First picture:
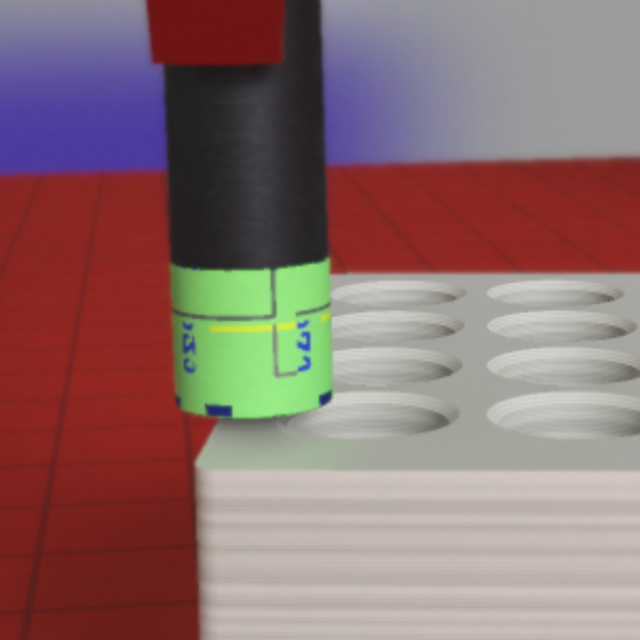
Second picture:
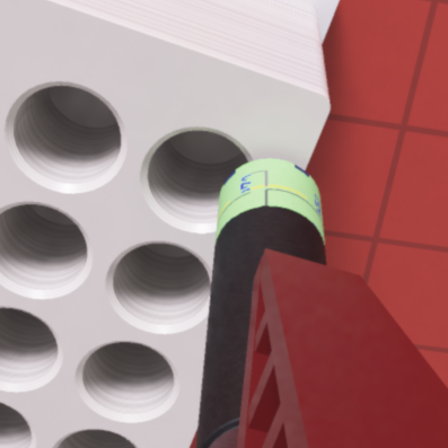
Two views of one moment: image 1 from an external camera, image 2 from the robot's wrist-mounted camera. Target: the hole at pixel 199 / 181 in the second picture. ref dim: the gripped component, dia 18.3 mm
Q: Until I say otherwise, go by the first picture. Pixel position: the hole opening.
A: [368, 413]
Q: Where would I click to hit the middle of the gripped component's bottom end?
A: [255, 402]
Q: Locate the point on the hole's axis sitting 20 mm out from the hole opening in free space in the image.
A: [365, 243]
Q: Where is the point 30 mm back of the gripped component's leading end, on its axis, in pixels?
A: [246, 144]
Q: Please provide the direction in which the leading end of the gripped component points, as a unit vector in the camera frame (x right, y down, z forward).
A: [0.03, 1.00, 0.09]
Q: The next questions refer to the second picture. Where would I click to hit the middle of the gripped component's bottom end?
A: [269, 203]
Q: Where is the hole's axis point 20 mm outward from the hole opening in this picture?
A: [190, 237]
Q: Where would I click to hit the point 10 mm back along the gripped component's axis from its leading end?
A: [269, 232]
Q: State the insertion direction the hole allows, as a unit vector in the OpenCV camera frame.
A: [0.00, -0.50, 0.87]
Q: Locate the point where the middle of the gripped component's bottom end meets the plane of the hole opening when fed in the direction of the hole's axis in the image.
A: [269, 198]
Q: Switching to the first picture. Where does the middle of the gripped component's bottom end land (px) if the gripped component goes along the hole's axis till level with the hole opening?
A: [255, 415]
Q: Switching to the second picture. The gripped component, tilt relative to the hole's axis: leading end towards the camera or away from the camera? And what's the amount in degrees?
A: towards, 2 degrees
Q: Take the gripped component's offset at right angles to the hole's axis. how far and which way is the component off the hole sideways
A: 12.9 mm right
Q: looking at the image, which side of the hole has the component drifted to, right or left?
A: right
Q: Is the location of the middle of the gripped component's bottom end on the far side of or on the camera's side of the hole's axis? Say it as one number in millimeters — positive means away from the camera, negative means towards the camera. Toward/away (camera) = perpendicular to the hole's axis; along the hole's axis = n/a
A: 2.3
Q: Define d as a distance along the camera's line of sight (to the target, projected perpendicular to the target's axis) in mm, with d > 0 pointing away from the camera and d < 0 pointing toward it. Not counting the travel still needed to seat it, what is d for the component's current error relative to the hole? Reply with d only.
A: 2.3
